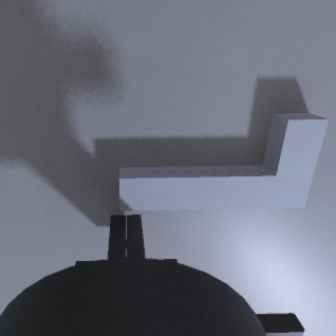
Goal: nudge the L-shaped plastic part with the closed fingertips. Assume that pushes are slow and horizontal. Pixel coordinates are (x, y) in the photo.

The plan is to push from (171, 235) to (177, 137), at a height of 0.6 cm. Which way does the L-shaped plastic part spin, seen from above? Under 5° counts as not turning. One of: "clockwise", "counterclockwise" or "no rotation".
clockwise
